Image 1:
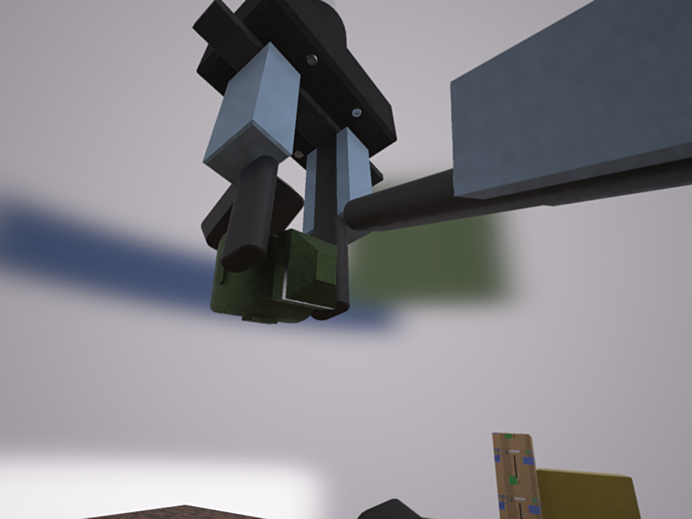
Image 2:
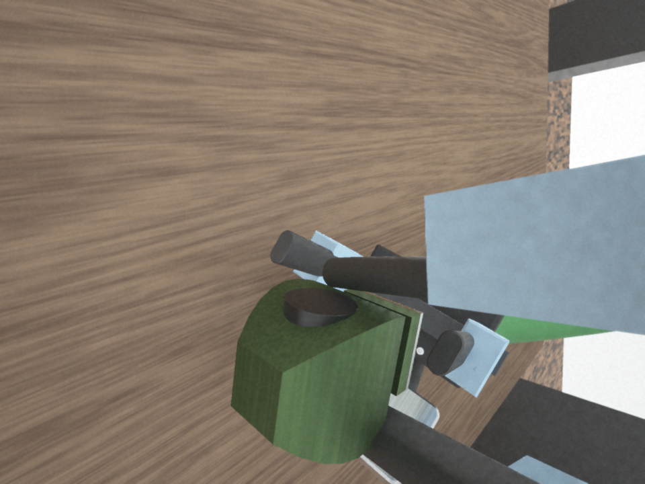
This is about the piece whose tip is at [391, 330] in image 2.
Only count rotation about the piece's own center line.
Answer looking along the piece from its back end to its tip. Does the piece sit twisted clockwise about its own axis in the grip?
Yes
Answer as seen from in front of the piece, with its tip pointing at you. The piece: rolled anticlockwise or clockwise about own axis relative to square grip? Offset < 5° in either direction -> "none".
Anticlockwise
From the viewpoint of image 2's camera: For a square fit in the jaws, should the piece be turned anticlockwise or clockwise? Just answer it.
Anticlockwise
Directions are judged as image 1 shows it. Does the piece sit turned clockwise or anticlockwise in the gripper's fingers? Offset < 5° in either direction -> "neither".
Anticlockwise
